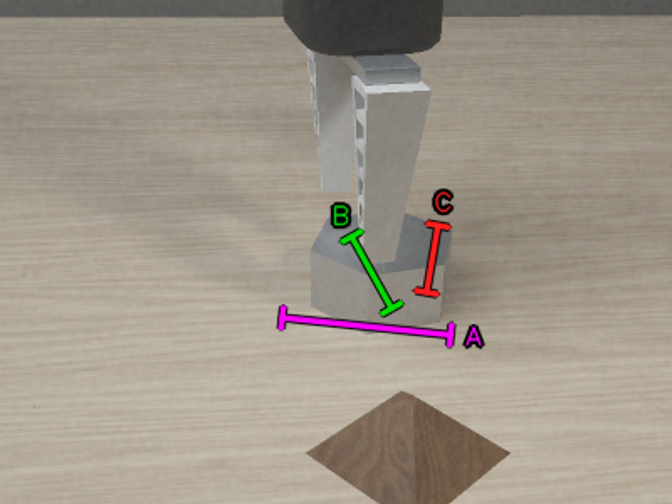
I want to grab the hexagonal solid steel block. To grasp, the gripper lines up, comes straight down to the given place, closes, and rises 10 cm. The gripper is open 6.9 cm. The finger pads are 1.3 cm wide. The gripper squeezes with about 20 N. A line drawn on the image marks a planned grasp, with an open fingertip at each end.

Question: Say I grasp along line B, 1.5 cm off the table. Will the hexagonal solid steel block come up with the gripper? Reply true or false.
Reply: true
